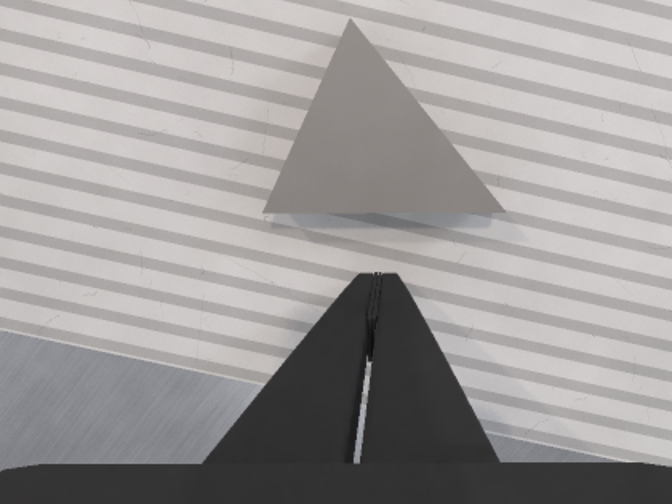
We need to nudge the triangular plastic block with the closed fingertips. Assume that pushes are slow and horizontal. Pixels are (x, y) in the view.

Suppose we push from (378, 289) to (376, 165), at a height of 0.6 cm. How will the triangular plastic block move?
It slides along with almost no turn.
